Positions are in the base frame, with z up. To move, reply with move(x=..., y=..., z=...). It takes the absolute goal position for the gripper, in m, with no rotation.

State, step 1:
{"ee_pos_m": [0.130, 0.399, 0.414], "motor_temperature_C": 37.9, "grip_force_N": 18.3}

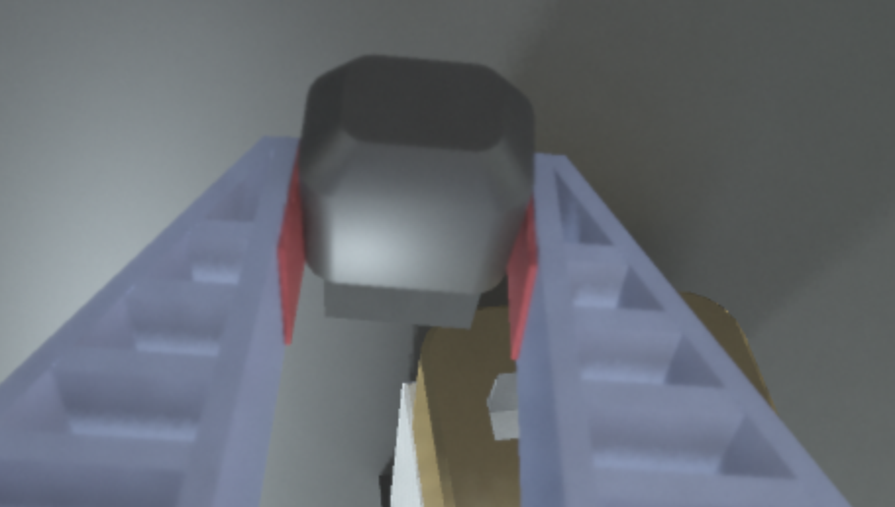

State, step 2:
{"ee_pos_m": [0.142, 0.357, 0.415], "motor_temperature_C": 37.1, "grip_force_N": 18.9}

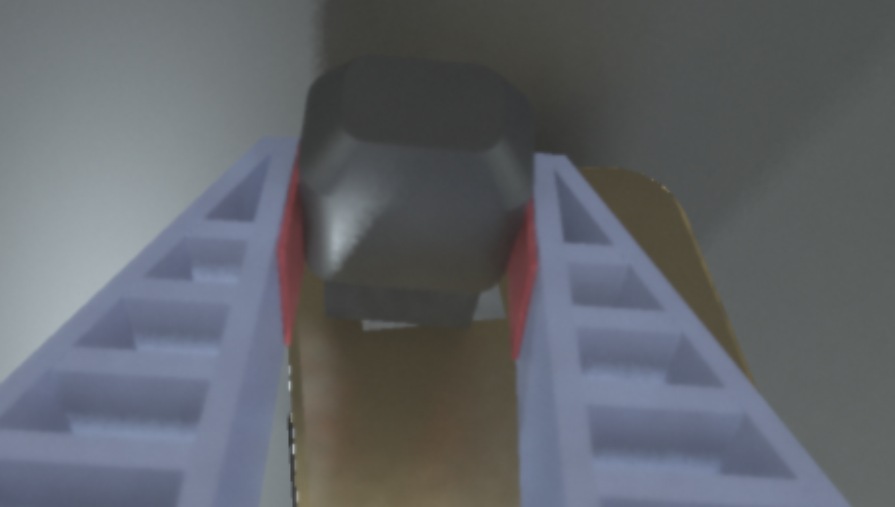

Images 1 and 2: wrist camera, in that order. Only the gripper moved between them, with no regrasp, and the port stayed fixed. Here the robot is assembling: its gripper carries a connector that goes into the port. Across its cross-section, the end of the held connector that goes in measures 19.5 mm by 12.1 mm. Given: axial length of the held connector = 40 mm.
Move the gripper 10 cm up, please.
move(x=0.142, y=0.357, z=0.515)
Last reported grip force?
18.9 N
